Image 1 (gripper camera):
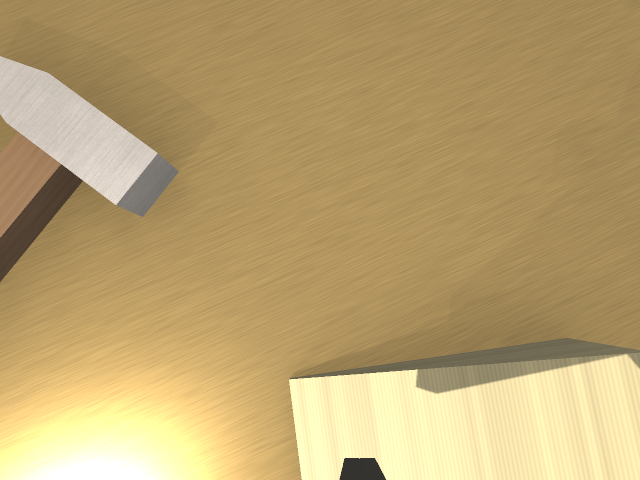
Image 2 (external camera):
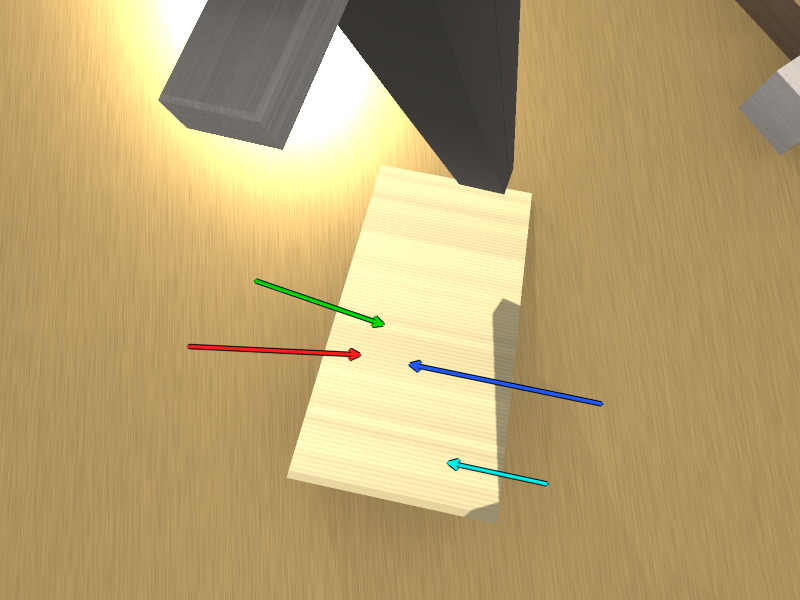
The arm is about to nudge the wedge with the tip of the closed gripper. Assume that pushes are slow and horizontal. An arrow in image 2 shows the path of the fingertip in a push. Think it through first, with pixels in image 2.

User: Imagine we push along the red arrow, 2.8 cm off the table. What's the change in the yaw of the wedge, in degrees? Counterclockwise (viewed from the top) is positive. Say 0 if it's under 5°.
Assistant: Center of mass: (418, 365)
Path: (189, 346) to (358, 354)
Looking along the push, its line passes 0.1 cm left of the center of mass.
That leaves almost no lever to turn it.
Answer: 0
